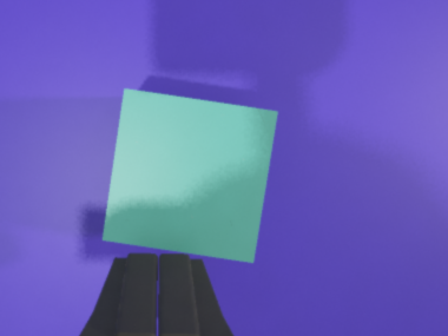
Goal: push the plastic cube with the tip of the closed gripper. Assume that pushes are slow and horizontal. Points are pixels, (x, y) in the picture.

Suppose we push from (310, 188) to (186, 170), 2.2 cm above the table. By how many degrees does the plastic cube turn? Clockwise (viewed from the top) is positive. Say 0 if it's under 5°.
0
